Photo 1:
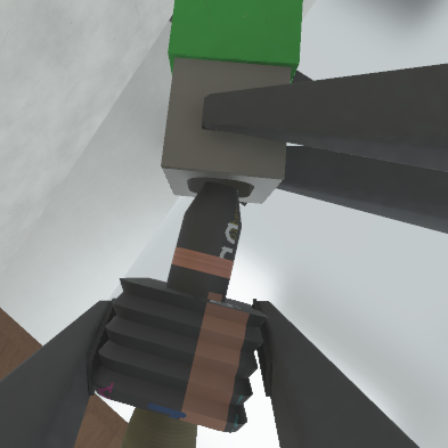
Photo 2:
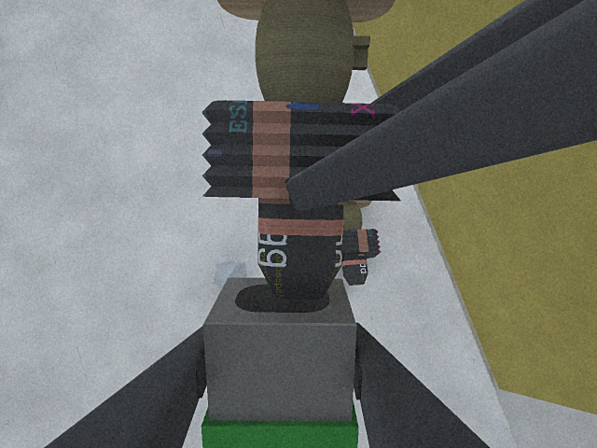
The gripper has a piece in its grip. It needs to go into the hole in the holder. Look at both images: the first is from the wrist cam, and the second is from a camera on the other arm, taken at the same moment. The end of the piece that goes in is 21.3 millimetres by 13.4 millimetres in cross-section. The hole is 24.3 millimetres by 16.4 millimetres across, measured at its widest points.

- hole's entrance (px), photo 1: (219, 188)
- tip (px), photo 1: (220, 189)
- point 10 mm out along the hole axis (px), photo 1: (215, 227)
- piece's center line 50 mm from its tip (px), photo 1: (168, 408)
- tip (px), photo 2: (299, 294)
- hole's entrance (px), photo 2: (282, 297)
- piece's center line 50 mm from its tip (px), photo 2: (303, 95)
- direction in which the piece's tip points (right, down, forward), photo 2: [-0.02, 0.99, 0.10]
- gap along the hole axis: 1.0 mm
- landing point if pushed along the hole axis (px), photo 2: (299, 297)
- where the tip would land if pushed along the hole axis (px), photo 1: (221, 185)

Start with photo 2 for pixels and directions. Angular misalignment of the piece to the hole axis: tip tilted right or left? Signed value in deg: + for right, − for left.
-1

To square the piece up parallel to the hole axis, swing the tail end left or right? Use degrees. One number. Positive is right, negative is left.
-1

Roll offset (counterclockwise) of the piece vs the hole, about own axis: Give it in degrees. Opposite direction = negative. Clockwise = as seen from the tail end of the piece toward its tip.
0

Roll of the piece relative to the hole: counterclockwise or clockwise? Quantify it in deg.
0°

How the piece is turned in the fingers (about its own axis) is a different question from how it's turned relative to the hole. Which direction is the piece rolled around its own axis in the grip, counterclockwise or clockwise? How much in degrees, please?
counterclockwise, 1°

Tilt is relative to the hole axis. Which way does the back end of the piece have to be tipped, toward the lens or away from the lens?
Toward the lens

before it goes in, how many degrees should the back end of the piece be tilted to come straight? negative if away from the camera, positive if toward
+8°

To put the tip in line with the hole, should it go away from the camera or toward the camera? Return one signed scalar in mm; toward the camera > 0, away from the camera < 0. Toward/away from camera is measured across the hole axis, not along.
-0.4

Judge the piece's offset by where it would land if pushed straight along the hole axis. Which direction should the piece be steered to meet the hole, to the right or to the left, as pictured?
It should be steered to the left.

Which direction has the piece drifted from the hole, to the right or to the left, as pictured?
It has drifted to the right.
